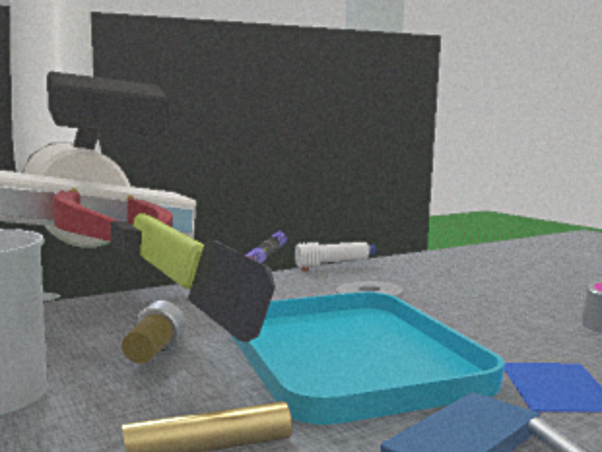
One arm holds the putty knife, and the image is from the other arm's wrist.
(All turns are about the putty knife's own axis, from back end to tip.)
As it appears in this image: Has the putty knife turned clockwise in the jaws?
yes

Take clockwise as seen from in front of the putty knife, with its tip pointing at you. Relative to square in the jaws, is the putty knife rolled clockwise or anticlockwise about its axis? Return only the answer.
clockwise

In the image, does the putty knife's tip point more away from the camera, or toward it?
toward
